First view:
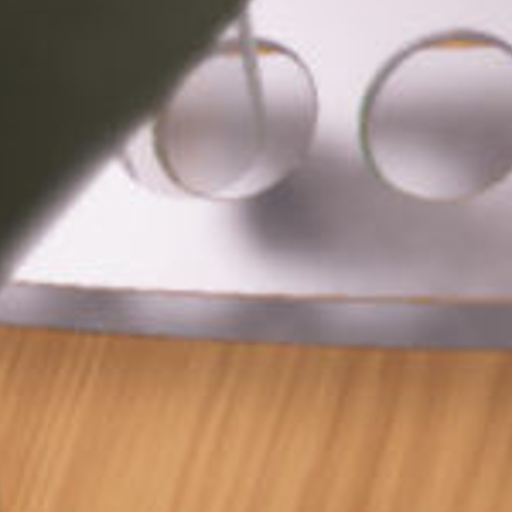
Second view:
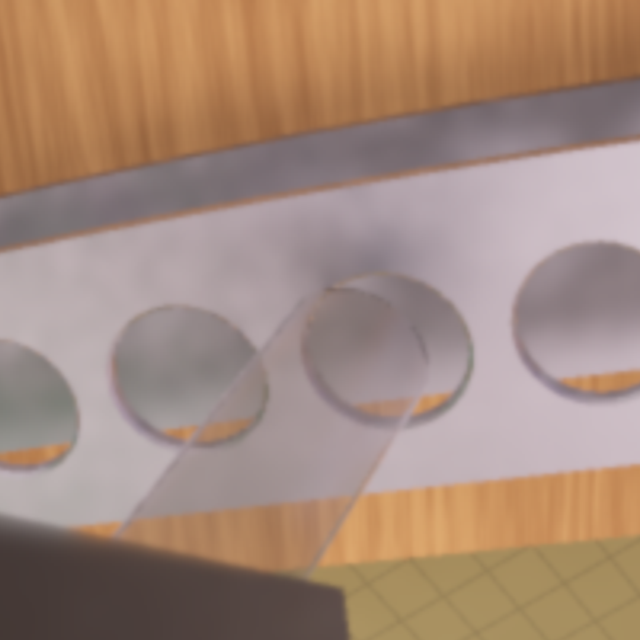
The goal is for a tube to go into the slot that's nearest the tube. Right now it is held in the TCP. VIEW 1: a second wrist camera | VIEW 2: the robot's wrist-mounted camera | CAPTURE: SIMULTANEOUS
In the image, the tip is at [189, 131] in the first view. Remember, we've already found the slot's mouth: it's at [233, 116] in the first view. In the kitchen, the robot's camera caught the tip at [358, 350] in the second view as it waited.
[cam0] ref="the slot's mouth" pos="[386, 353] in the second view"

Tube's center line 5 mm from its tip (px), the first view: [185, 112]
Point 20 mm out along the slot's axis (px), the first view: [171, 53]
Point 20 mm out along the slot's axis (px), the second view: [364, 430]
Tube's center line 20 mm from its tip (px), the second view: [288, 450]
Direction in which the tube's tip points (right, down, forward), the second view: [0.48, -0.62, 0.62]
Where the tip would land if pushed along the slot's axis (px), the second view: [373, 306]
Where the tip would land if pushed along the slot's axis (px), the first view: [228, 166]
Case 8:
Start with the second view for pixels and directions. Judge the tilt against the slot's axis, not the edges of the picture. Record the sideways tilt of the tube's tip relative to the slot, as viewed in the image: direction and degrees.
Right, 11°
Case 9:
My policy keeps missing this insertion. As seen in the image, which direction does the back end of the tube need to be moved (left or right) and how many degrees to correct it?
Right, 11 degrees
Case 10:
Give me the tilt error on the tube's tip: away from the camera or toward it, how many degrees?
Toward the camera, 12°
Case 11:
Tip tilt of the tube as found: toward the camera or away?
As found, the tip is tilted 12° toward the camera.
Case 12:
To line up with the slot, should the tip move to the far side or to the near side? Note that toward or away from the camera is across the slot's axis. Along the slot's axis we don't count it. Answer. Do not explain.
Far side
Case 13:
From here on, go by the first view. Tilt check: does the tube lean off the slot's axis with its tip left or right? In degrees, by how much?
16° left
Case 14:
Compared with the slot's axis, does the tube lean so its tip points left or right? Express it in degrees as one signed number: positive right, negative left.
-16
